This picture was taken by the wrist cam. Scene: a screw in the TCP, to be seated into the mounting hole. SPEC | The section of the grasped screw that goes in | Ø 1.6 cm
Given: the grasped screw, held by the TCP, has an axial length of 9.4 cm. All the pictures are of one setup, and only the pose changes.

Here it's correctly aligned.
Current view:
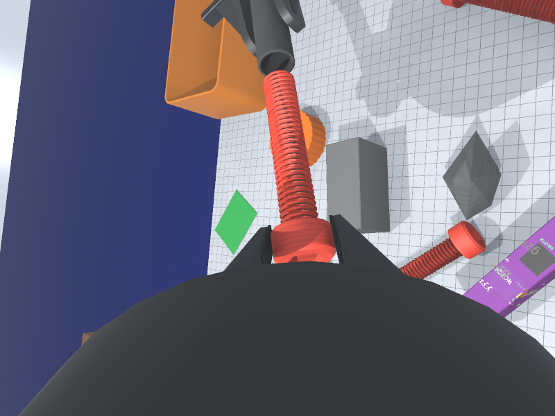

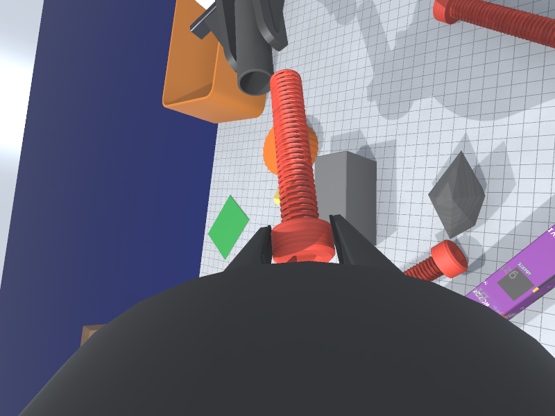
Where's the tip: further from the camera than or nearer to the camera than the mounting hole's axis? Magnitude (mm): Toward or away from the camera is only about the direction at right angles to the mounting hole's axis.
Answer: nearer, 4.9 mm

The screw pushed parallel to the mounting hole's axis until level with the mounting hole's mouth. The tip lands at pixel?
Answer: (284, 73)

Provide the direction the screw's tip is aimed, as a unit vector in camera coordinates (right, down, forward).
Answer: [-0.07, -0.89, 0.46]

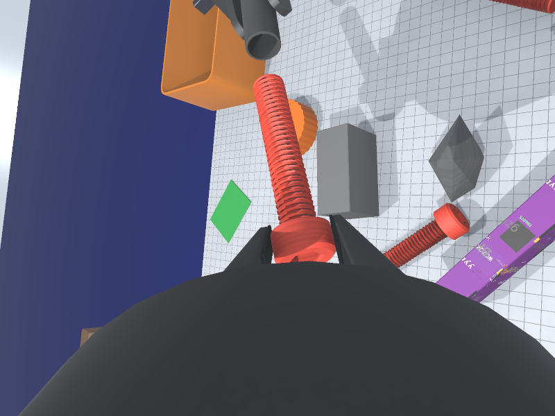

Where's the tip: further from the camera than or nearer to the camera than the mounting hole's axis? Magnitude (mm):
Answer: nearer, 0.1 mm

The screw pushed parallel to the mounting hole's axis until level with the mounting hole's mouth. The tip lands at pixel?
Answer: (263, 46)

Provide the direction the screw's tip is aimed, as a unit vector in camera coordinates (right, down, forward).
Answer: [-0.16, -0.86, 0.48]

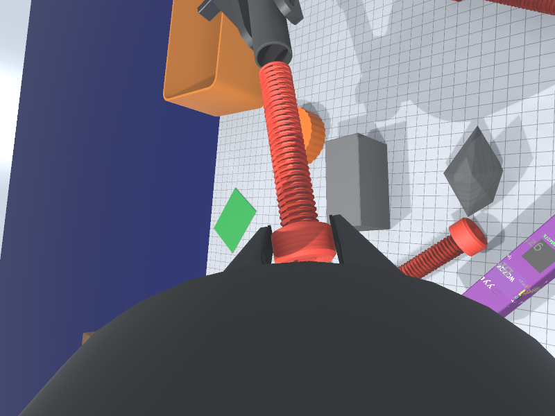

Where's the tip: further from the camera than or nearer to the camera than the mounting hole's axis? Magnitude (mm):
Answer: nearer, 2.4 mm

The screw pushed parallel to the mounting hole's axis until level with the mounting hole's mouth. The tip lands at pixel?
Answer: (272, 53)

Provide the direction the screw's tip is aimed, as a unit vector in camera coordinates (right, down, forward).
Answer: [-0.13, -0.92, 0.38]

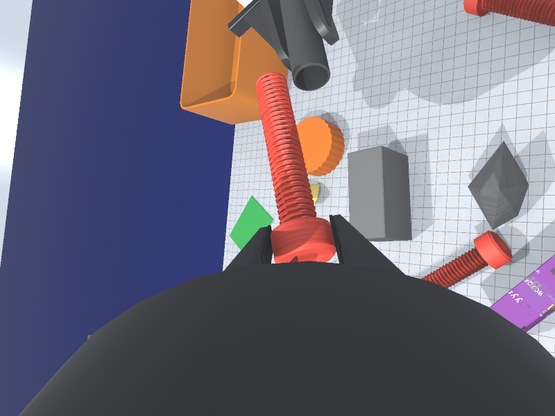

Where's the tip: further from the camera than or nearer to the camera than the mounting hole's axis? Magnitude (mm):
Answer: nearer, 4.9 mm

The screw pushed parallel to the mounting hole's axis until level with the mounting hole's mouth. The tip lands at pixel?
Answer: (270, 78)

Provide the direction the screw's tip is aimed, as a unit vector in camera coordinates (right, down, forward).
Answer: [-0.15, -0.87, 0.47]

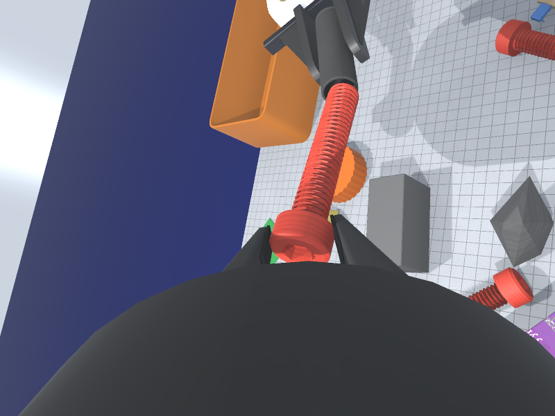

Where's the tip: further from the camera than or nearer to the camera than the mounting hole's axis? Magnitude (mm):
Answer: nearer, 1.0 mm

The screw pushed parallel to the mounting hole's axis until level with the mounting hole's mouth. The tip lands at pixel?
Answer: (343, 89)

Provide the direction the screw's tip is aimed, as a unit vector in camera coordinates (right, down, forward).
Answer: [0.28, -0.80, 0.53]

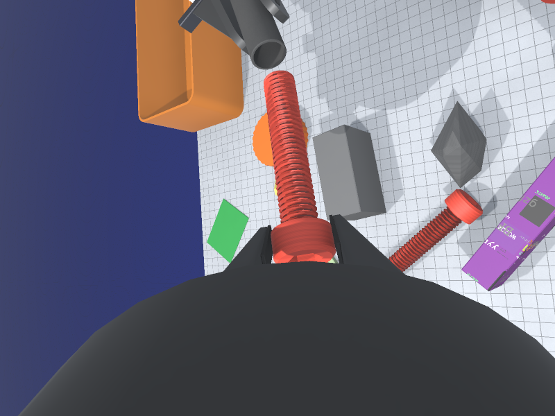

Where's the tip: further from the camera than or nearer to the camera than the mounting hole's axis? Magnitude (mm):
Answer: 0.0 mm

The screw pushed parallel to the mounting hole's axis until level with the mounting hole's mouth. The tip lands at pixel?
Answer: (269, 55)

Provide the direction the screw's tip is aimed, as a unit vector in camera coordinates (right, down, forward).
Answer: [-0.10, -0.88, 0.46]

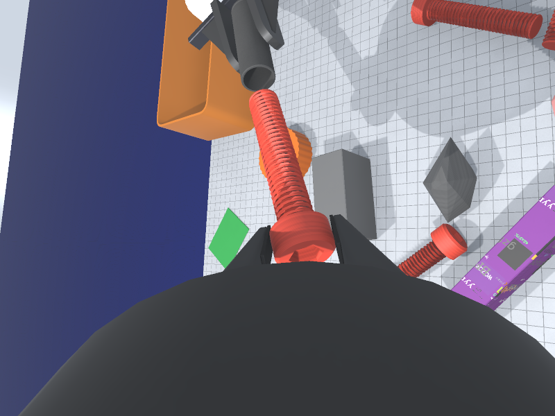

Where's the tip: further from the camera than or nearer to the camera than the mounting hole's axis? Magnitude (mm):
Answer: nearer, 2.0 mm

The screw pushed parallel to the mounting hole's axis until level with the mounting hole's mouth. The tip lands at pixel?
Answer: (258, 76)

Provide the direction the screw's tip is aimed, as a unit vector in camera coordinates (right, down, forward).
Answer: [-0.19, -0.79, 0.59]
